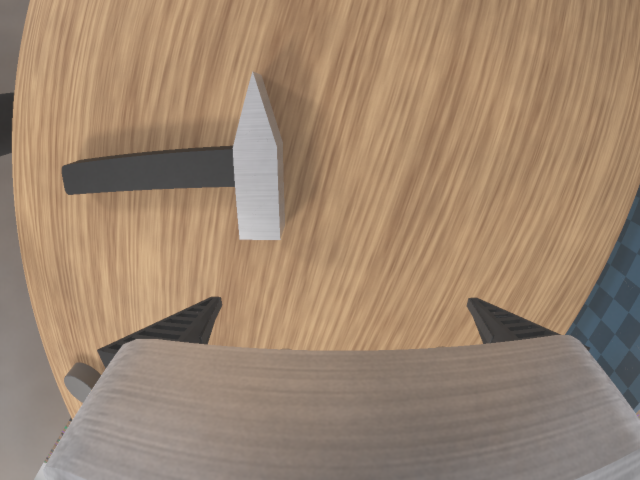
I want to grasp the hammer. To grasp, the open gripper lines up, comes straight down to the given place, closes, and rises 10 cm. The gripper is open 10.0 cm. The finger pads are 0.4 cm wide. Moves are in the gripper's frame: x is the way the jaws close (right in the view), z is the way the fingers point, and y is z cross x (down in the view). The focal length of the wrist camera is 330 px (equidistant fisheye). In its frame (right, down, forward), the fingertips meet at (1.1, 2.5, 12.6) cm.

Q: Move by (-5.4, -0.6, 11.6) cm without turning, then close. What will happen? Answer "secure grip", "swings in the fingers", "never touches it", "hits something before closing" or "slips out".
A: secure grip

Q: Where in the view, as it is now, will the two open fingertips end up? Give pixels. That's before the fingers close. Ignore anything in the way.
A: (197, 202) and (332, 201)

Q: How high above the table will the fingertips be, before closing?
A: 0.8 cm
